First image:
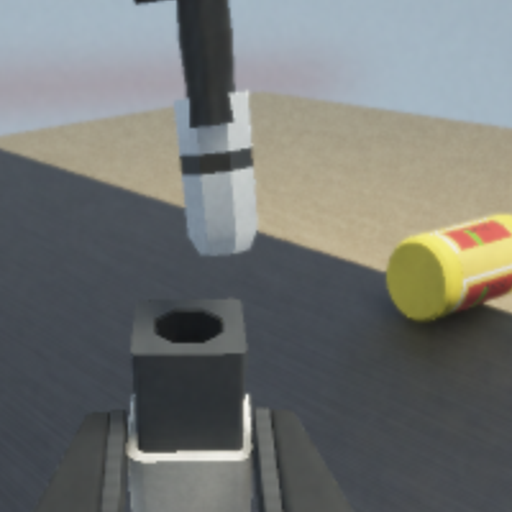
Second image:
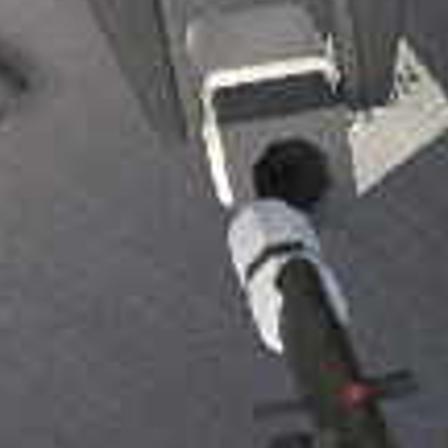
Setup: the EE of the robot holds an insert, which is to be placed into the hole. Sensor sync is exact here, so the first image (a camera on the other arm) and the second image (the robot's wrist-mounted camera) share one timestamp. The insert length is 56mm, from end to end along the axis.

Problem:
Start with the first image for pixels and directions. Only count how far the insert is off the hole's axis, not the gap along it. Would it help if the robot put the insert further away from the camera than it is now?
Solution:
No
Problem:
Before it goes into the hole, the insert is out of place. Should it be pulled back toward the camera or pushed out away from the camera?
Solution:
Pulled back
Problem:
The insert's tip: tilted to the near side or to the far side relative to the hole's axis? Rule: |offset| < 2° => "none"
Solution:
near side
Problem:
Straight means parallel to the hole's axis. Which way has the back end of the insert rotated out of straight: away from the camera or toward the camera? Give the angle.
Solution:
Away from the camera, 13°
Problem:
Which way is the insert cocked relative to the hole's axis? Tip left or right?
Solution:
right
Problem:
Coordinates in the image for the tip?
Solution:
(225, 249)
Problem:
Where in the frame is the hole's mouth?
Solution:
(188, 325)
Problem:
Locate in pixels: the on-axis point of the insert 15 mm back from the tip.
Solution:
(213, 120)
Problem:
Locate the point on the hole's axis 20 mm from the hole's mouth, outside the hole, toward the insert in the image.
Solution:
(186, 174)
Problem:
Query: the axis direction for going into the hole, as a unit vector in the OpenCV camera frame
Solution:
[0.02, 0.79, 0.61]
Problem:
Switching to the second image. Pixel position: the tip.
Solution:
(263, 223)
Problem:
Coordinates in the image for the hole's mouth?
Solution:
(292, 177)
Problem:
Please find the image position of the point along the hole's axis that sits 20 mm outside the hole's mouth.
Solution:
(316, 244)
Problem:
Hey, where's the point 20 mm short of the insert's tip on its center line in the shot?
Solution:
(311, 337)
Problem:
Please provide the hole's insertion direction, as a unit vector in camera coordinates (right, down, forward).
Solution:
[-0.19, -0.54, 0.82]
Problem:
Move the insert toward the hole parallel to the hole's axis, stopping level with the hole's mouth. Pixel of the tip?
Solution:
(254, 190)
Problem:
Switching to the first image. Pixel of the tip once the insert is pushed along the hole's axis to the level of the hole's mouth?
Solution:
(223, 322)
